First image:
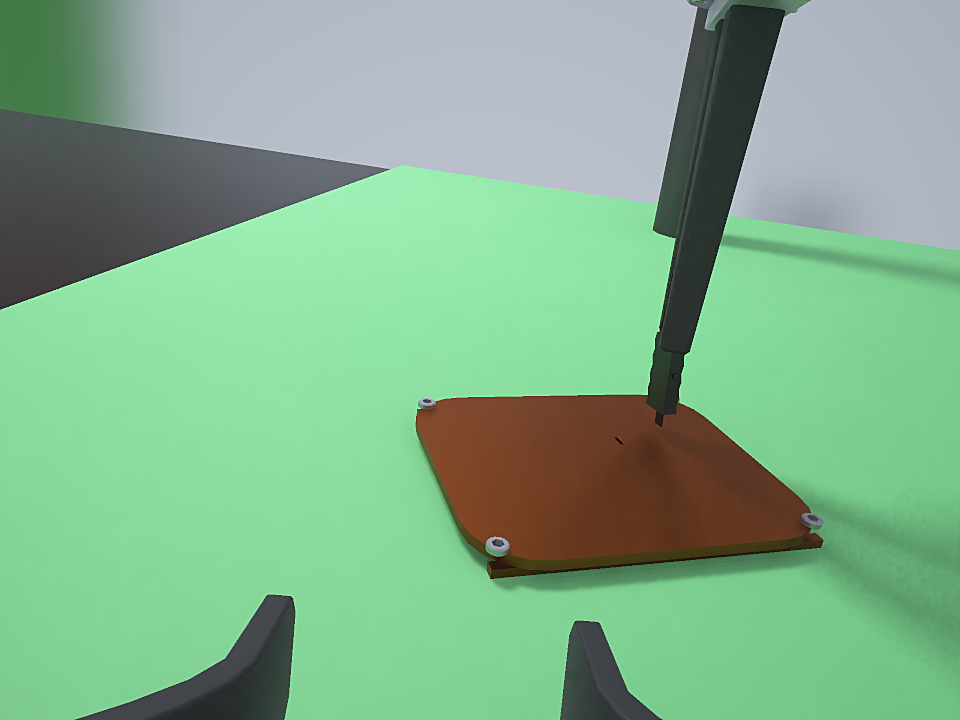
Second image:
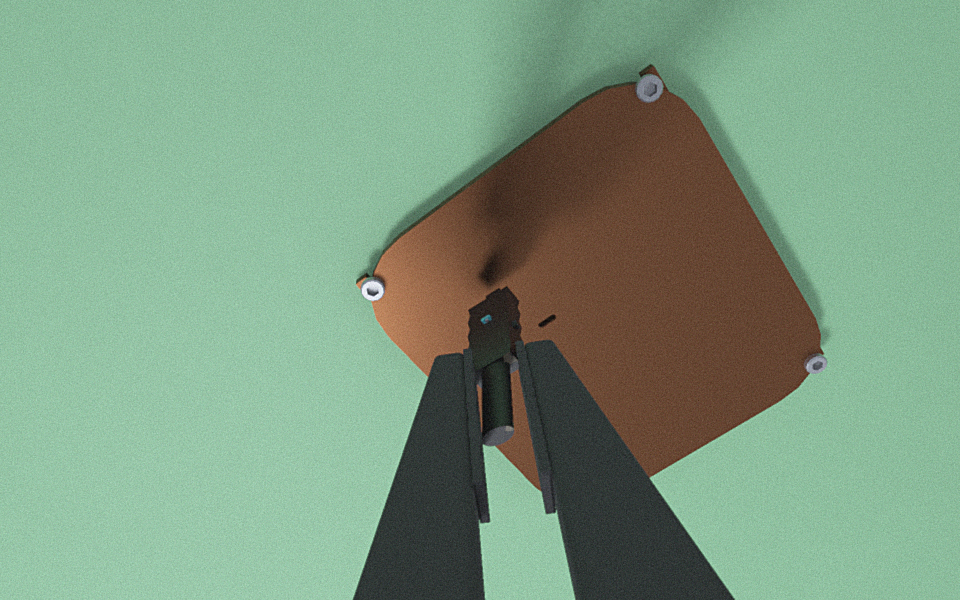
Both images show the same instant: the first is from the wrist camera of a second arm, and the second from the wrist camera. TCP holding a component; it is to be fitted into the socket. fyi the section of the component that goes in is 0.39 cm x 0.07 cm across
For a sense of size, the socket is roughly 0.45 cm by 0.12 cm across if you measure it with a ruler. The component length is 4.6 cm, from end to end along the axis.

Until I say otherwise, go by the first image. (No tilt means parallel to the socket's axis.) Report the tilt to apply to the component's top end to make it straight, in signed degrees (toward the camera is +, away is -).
+5.0°
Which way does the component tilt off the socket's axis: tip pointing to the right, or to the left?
right
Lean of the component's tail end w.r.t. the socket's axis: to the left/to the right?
left
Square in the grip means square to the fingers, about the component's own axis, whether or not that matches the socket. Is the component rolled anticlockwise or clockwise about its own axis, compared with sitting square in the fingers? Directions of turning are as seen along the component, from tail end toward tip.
anticlockwise
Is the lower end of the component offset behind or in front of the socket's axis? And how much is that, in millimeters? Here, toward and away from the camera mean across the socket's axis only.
behind, 12.3 mm
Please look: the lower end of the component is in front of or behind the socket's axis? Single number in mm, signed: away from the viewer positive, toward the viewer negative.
12.3
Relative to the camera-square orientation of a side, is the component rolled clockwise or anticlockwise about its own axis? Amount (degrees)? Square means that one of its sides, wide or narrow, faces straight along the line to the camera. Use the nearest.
Hard to tell from this view: somewhere between 3.0 degrees anticlockwise and 39.0 degrees anticlockwise. I'd look again from closer, or from another side.
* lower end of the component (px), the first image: (658, 424)
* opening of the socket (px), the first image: (619, 440)
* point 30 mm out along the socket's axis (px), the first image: (639, 345)
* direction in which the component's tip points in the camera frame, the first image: [-0.08, 0.96, 0.28]
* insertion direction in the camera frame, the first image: [-0.12, 0.92, 0.37]
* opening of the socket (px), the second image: (547, 321)
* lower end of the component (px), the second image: (493, 292)
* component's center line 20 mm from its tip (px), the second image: (494, 346)
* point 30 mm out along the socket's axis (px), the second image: (573, 398)
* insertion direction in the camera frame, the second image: [-0.09, -0.47, 0.88]
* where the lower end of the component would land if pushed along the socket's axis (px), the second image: (492, 288)
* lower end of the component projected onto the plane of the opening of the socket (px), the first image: (656, 431)
